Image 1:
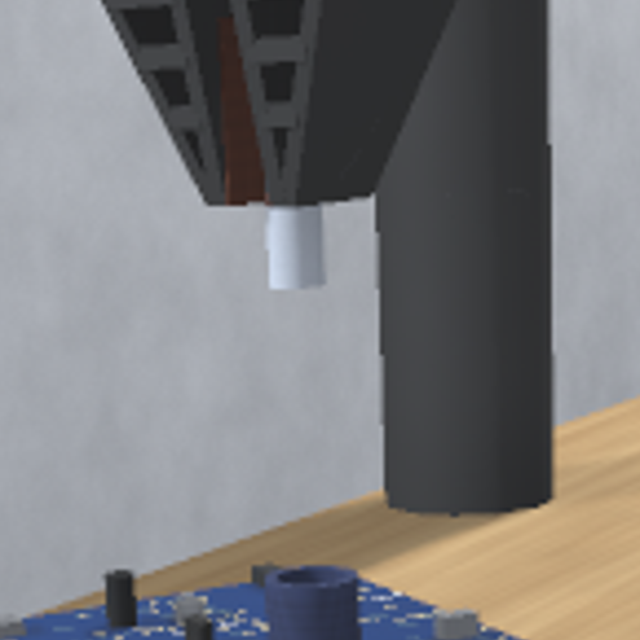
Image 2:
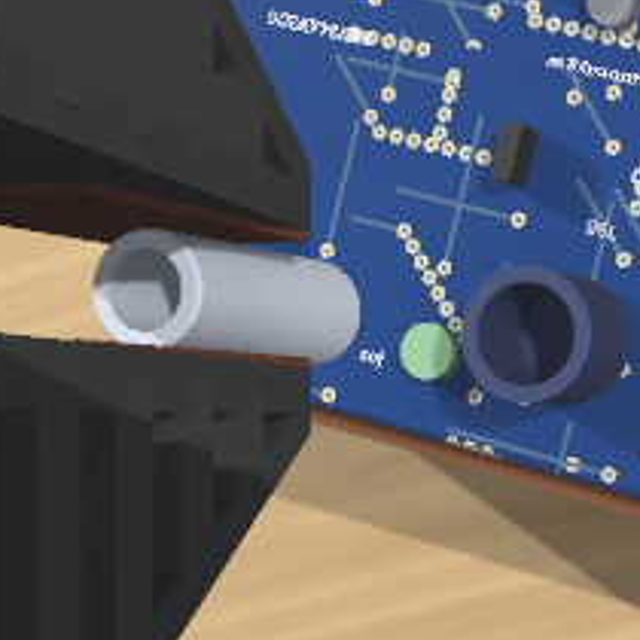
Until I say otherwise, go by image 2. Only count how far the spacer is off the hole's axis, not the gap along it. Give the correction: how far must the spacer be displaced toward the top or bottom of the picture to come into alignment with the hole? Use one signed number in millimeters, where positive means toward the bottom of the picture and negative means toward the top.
-0.6 mm
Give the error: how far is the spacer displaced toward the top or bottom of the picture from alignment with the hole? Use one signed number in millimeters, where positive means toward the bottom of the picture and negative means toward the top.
+0.6 mm
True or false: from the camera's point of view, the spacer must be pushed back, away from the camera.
False
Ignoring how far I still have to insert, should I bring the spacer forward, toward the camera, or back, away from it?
I should bring it forward.
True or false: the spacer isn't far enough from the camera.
False
